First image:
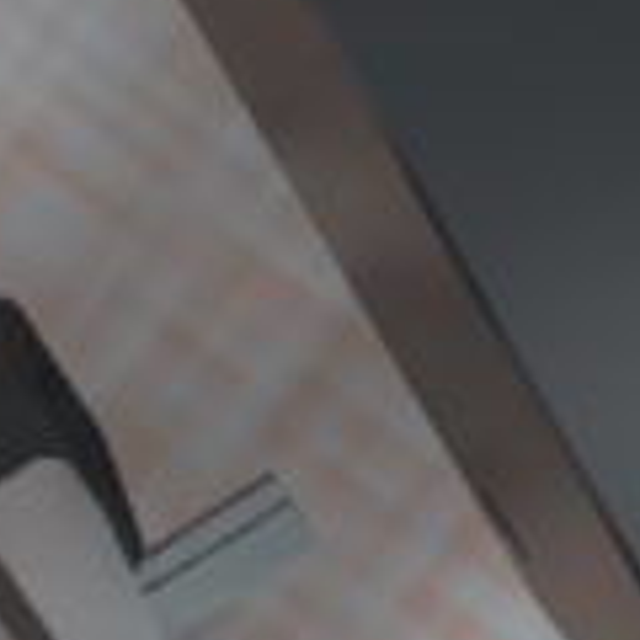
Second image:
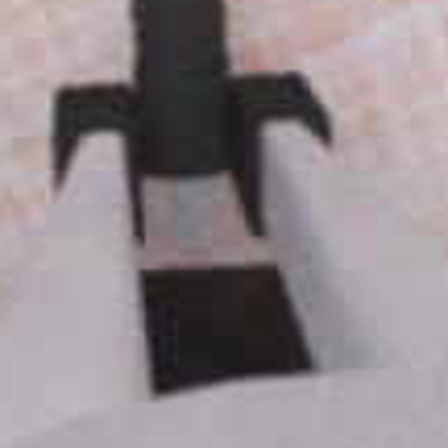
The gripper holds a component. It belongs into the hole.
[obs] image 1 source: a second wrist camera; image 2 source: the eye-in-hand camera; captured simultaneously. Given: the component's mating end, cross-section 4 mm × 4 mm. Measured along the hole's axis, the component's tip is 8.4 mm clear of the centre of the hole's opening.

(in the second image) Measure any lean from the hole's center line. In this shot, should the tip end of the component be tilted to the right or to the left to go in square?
It should be tilted to the left.
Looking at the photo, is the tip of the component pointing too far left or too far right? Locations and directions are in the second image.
It's pointing too far right.
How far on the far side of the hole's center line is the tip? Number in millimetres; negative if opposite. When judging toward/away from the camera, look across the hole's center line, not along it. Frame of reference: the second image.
-2
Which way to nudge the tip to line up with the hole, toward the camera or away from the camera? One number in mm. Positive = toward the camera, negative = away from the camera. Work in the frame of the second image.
-2
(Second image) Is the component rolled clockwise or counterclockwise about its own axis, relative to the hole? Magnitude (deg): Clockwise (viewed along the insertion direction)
Hard to tell from this view: probably between 32.0 deg clockwise and 7.0 deg counterclockwise. I'd look again from closer, or from another side.
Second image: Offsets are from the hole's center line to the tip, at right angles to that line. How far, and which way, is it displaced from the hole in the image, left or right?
7 mm right
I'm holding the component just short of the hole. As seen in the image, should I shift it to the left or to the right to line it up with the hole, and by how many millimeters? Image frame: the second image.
To the left, 7 mm
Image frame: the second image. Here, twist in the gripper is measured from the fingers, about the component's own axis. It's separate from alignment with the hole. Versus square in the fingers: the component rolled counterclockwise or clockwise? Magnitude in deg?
Can't tell exactly from this view: somewhere between 26.0 deg clockwise and 14.0 deg counterclockwise. A closer look or another angle would help.
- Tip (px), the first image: x=295, y=507
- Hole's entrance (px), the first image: x=505, y=527
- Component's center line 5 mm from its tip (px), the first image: x=208, y=562
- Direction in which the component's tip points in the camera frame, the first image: [0.84, -0.53, -0.08]
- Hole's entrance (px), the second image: x=134, y=295
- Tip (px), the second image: x=189, y=243
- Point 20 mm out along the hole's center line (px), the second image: x=129, y=157
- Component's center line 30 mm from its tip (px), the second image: x=179, y=17
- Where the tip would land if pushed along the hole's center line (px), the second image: x=190, y=300
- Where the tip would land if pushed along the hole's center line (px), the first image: x=444, y=414
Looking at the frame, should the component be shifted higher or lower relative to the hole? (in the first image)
Lower
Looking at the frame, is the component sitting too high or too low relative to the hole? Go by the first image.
Too high
